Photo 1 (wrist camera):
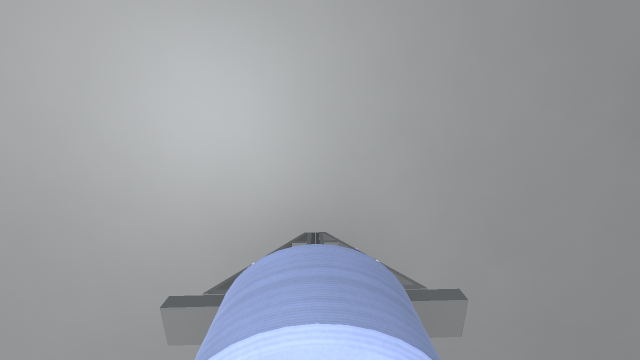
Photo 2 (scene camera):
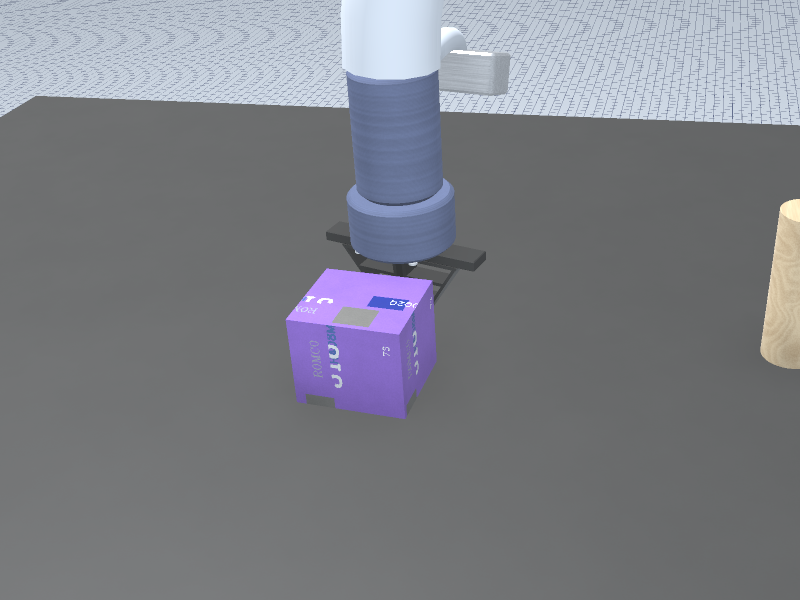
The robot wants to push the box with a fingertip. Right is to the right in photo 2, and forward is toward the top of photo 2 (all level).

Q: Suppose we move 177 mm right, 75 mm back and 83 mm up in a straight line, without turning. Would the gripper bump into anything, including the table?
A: No
